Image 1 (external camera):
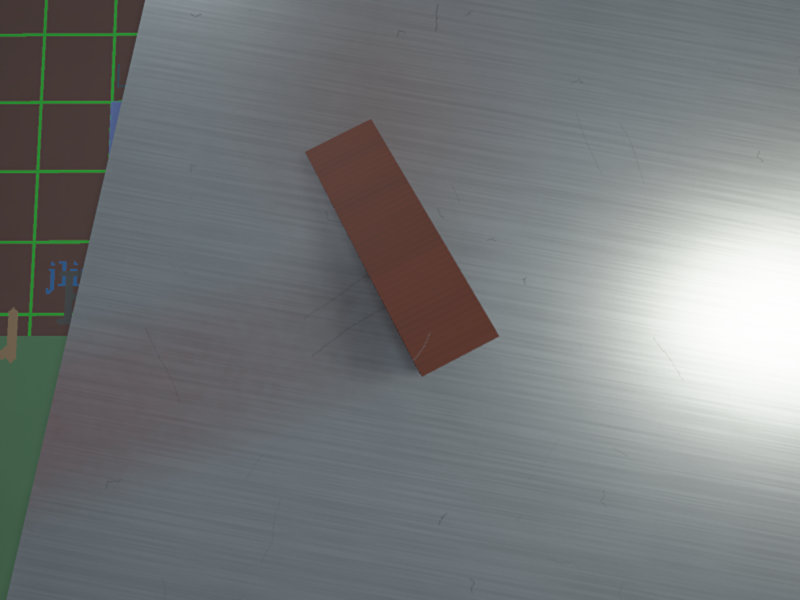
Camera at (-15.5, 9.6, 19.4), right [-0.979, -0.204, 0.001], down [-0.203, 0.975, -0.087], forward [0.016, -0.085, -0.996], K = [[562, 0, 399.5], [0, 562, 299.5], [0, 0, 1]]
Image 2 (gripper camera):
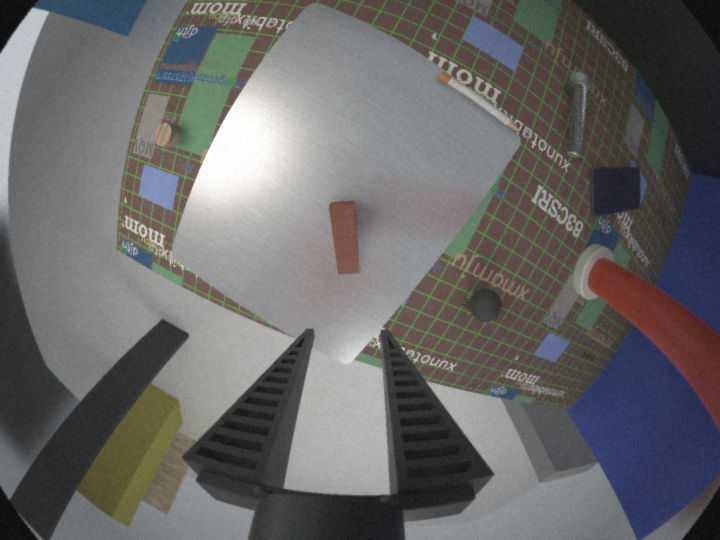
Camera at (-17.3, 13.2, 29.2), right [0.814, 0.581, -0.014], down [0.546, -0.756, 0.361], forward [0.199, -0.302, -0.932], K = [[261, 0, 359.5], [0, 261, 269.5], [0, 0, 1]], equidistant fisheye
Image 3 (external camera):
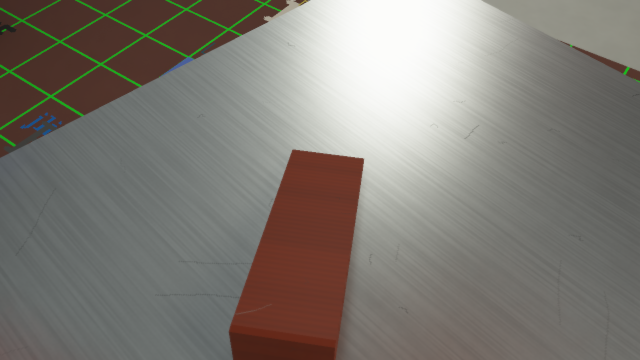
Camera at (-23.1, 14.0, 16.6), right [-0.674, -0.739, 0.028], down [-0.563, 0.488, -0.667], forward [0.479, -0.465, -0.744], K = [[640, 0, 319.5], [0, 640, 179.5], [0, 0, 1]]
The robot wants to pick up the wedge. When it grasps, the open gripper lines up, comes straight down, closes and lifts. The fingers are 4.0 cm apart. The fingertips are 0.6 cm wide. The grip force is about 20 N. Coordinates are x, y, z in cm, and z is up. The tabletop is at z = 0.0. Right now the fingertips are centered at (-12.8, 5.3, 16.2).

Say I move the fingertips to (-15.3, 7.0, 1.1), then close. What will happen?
It's held firmly, and lifts cleanly.
